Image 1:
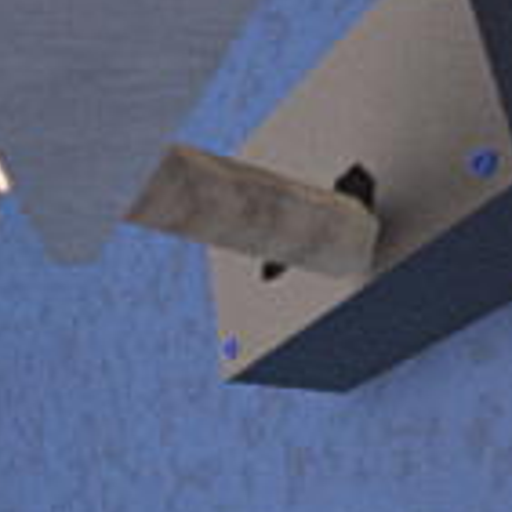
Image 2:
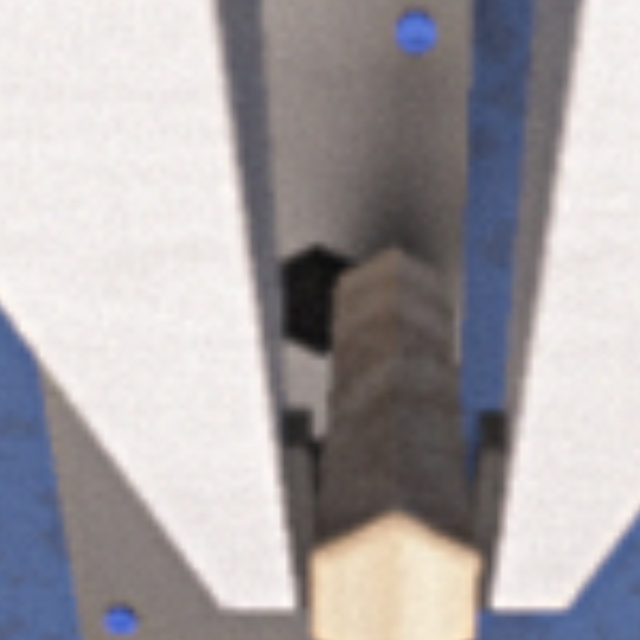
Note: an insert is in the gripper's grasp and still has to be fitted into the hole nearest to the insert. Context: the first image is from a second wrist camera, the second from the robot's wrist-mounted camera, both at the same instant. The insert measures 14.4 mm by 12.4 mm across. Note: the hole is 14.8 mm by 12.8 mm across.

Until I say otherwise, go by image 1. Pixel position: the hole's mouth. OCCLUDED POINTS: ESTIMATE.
[351, 201]
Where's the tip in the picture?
[351, 240]
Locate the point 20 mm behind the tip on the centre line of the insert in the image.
[263, 214]
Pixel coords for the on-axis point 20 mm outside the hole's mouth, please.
[255, 182]
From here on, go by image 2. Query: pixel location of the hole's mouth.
[318, 301]
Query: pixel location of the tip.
[394, 308]
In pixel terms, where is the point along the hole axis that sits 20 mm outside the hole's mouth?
[310, 396]
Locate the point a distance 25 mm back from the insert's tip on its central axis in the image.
[394, 394]
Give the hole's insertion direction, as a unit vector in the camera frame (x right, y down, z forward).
[-0.02, -0.65, 0.76]
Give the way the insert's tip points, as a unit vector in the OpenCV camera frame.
[-0.03, -0.51, 0.86]
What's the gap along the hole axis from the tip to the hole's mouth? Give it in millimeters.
2.3 mm
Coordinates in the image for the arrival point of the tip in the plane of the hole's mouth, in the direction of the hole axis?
[395, 298]
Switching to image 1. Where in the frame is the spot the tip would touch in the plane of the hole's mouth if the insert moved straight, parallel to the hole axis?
[362, 242]
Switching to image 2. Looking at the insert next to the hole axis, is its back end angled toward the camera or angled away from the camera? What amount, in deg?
10 degrees toward
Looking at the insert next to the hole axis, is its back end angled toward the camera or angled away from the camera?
toward
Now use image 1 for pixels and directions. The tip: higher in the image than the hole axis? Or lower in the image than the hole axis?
lower
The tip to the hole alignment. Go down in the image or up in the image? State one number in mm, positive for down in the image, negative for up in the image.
-6.8
